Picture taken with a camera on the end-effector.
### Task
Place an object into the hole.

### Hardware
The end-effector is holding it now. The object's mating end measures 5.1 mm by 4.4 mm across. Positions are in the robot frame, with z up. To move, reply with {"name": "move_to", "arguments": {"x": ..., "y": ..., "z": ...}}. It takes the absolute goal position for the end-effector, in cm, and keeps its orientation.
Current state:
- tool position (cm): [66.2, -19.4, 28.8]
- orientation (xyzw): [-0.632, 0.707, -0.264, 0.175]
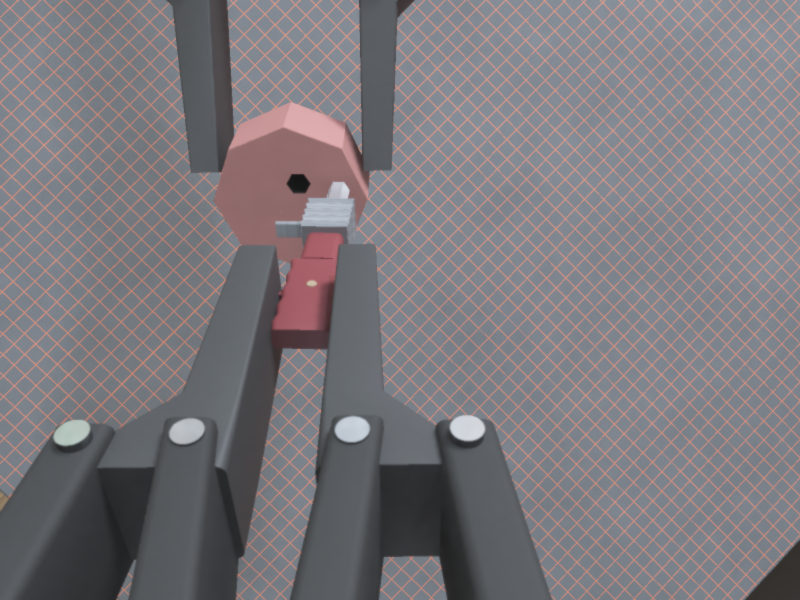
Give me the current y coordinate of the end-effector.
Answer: -19.4 cm

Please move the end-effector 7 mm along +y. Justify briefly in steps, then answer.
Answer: Now at [66.2, -19.4, 28.8]
Move by [0.0, 0.7, 0.0]
x: 66.2 + 0.0 = 66.2
y: -19.4 + 0.7 = -18.7
z: 28.8 + 0.0 = 28.8
=> {"name": "move_to", "arguments": {"x": 66.2, "y": -18.7, "z": 28.8}}

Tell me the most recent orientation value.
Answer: [-0.632, 0.707, -0.264, 0.175]
